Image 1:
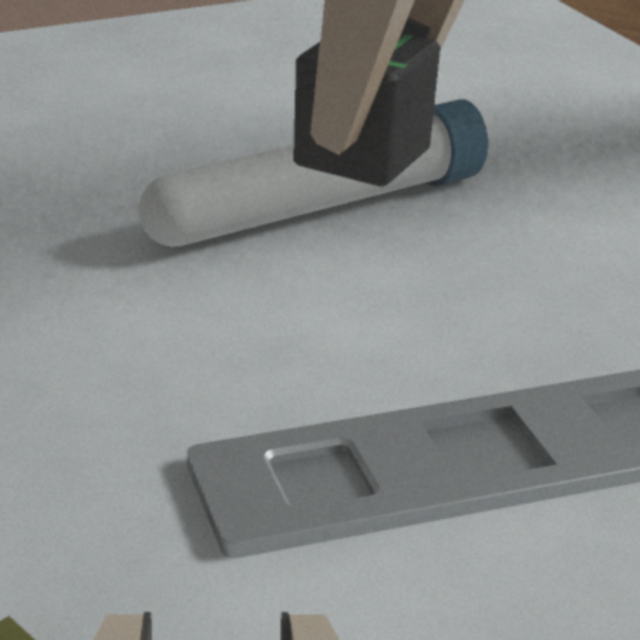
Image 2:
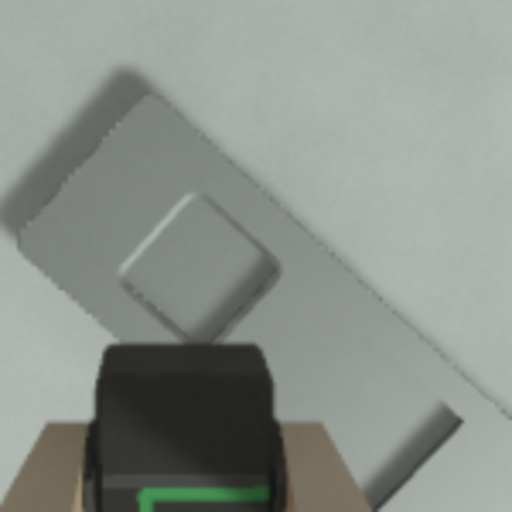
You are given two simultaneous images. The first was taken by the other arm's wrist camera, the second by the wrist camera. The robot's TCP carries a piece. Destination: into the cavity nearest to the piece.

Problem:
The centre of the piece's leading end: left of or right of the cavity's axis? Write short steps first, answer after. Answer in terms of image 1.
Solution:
Leading end at (361, 157), cavity at (321, 471)
Gap along the axis ≈ 83.7 mm
Pushed straight in, it lands at (335, 493)
Its miss has a component of 15.7 px right
Scale that way ≈ 4.13 px/mm
Offset = 15.7 / 4.13 = 3.8 mm
Final answer: right

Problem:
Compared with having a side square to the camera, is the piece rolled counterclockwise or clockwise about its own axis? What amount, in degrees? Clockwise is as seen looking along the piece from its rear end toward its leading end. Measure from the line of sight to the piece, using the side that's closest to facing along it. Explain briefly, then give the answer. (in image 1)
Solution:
Across its leading end, its midline runs from (318, 146) to (406, 168)
Square to the camera, that would run from (312, 155) to (411, 158)
So it's rolled about 26° clockwise
Final answer: 26° clockwise

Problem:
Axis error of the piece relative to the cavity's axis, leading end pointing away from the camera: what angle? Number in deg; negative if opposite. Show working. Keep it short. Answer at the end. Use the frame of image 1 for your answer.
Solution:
If it were straight, the piece would be seen about 66° from end-on
It's seen about 66° from end-on
Its rear end leans 66 - 66 = 0°
Final answer: 0

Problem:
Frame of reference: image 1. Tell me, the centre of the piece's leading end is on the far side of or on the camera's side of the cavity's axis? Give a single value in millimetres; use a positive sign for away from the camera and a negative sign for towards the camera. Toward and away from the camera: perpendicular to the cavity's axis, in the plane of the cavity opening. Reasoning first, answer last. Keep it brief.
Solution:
Leading end at (361, 157), cavity at (321, 471)
Gap along the axis ≈ 83.7 mm
Pushed straight in, it lands at (335, 493)
Its miss has a component of 20.5 px towards the camera
Scale that way ≈ 2.59 px/mm
Offset = 20.5 / 2.59 = 7.9 mm
Final answer: -7.9
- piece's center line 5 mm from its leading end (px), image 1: (363, 131)
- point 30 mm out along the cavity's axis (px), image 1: (327, 368)
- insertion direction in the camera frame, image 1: [0.01, 0.74, 0.67]
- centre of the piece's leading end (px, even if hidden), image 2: (183, 420)
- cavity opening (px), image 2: (199, 273)
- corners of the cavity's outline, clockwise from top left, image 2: (196, 193), (280, 269), (203, 352), (119, 278)
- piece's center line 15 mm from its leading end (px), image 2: (184, 450)
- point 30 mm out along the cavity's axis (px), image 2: (206, 299)
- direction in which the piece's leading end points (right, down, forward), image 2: [-0.01, -0.18, 0.98]
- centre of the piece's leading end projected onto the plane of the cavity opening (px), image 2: (170, 310)

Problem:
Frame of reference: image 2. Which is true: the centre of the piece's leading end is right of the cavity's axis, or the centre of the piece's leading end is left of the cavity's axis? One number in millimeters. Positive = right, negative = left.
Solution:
-5.4

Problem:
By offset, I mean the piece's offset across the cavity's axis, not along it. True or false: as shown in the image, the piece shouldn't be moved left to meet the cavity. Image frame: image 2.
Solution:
True
